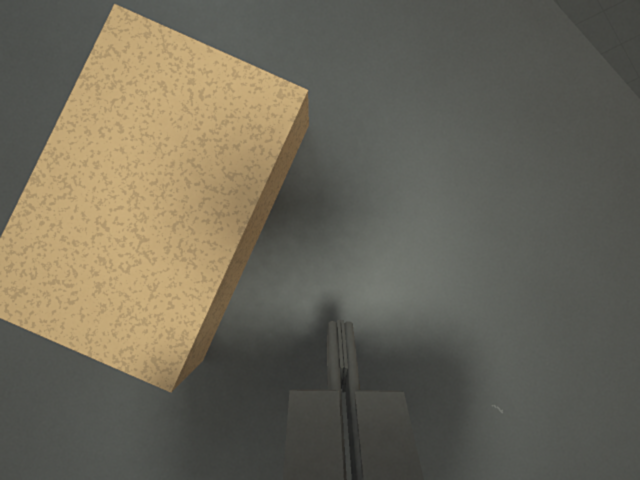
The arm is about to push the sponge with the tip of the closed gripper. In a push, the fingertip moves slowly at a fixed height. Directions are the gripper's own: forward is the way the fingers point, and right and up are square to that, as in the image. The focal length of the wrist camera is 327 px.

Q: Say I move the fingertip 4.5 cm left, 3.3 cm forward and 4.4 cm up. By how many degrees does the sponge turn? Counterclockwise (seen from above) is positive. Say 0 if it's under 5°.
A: 20
